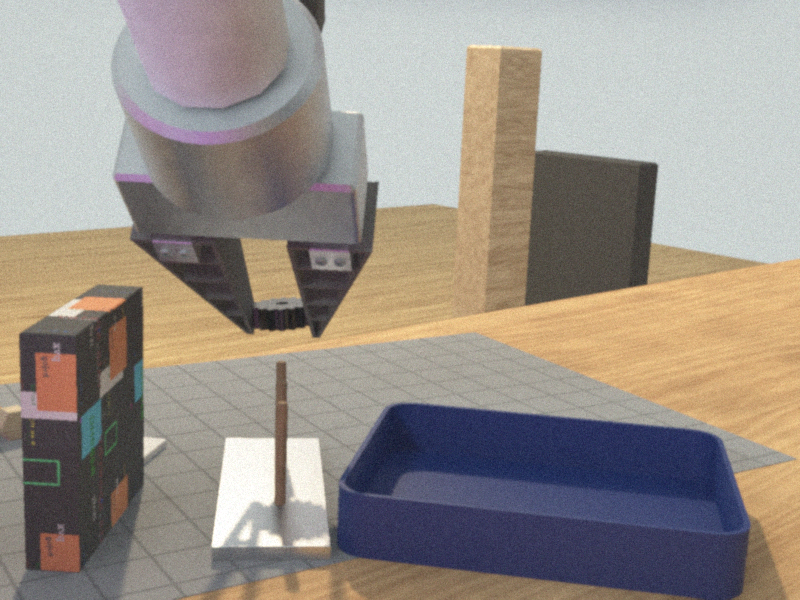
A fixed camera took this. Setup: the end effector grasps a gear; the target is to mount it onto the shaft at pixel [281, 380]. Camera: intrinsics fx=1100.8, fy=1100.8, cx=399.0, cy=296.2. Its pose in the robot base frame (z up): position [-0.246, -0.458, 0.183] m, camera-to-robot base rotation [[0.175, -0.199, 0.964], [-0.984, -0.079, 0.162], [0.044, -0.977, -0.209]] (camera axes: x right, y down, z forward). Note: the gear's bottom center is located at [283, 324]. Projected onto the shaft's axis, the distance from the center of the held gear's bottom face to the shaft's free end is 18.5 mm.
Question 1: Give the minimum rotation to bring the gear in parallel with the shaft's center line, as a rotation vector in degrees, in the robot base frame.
[5, 0, 0]
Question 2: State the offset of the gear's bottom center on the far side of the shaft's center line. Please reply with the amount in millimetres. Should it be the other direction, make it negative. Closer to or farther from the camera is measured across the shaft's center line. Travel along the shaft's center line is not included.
38.1
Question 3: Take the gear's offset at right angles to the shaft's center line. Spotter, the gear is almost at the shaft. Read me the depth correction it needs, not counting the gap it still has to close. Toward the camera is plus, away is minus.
+38.1 mm
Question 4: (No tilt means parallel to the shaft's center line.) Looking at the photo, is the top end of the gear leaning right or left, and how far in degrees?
Left, 4.9°
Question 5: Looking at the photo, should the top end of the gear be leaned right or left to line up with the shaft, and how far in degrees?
Right, 4.9°
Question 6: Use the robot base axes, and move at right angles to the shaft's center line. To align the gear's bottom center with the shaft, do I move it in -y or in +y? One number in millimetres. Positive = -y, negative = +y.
10.1
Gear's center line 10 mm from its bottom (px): [282, 305]
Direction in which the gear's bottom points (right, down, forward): [0.04, 0.98, 0.20]
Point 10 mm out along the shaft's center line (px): [282, 360]
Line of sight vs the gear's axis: 77.3 deg
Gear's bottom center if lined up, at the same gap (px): [282, 343]
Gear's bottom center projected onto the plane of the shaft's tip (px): [282, 359]
